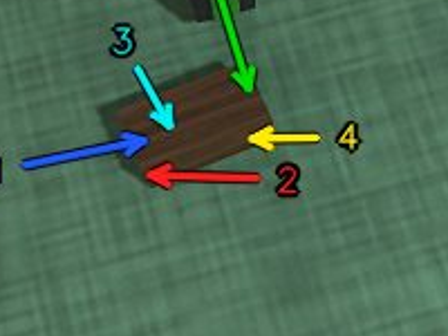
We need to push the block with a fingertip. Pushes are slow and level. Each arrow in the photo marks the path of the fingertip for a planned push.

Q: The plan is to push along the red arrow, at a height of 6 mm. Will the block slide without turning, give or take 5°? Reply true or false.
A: false
